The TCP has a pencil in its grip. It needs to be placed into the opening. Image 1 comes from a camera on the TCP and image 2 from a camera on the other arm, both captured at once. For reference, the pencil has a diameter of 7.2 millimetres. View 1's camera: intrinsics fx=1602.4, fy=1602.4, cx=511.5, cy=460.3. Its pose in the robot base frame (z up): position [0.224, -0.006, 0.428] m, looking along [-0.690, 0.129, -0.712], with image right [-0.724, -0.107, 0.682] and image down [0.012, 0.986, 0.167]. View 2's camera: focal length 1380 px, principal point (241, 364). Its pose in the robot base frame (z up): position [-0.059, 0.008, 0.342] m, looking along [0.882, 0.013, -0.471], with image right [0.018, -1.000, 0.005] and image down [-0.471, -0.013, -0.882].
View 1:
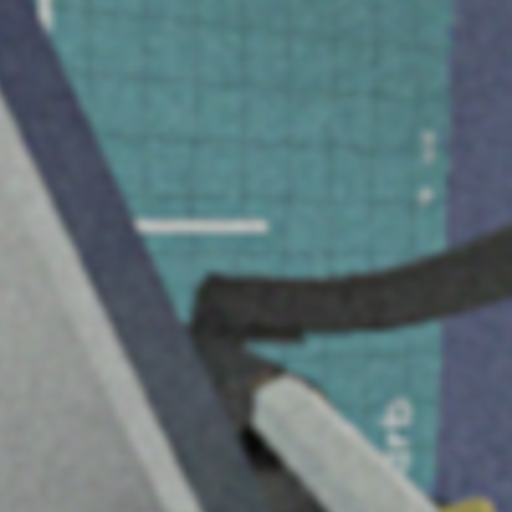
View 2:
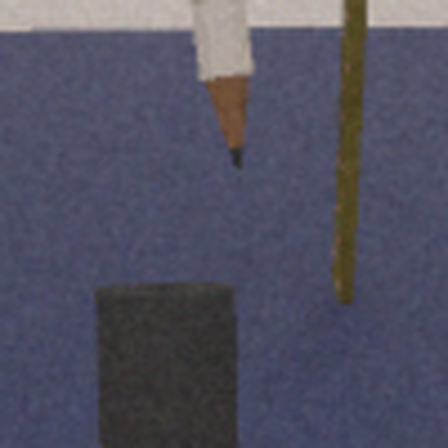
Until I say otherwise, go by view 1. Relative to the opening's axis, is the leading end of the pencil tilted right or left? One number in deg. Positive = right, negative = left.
0
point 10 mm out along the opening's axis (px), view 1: (290, 458)
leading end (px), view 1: (256, 378)
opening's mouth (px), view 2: (165, 287)
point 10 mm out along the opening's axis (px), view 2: (163, 212)
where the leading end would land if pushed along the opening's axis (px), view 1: (226, 360)
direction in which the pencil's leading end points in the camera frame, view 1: [-0.38, -0.29, 0.88]
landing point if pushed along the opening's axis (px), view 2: (240, 282)
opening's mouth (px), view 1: (269, 443)
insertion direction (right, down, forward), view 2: [0.02, 0.99, 0.14]
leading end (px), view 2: (238, 170)
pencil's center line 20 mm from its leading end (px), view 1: (302, 427)
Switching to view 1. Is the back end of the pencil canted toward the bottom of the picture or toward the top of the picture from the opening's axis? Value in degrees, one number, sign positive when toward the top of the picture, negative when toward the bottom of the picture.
-6
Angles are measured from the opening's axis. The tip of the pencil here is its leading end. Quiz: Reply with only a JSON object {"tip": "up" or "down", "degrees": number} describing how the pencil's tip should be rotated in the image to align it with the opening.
{"tip": "down", "degrees": 6}
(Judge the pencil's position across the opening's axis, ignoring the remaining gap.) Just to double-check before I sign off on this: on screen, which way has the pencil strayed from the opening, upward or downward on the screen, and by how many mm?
Upward, 10.7 mm
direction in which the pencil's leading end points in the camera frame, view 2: [0.13, 0.98, 0.14]
